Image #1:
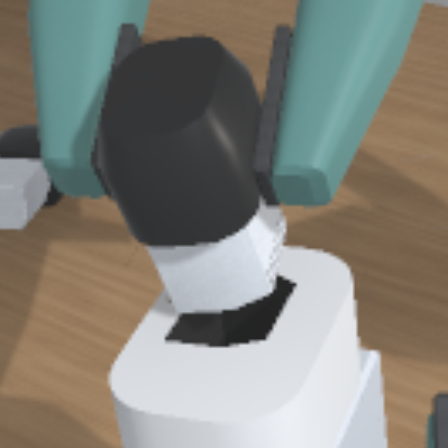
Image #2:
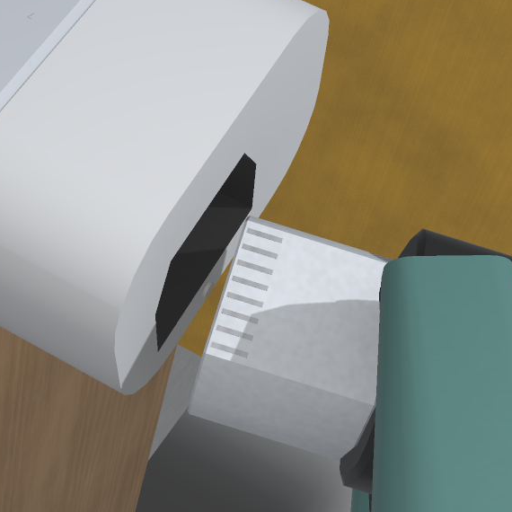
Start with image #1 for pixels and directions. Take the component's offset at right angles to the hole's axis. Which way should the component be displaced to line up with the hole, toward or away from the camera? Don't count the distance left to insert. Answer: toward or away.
toward

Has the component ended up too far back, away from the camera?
Yes

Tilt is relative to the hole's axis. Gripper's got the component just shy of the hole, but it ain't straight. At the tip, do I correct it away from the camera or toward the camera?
Toward

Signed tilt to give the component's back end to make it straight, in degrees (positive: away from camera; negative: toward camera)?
+10°

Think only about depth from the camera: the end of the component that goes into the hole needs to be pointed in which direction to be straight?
Toward the camera

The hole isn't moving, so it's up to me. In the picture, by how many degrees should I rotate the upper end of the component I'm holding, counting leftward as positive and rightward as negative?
-10°

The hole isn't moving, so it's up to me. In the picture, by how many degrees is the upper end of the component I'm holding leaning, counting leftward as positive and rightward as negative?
10°

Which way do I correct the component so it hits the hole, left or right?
left

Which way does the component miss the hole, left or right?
right

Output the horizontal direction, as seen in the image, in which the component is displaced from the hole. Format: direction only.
right

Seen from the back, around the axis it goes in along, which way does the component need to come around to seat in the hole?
Clockwise

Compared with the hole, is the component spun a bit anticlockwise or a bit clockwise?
anticlockwise
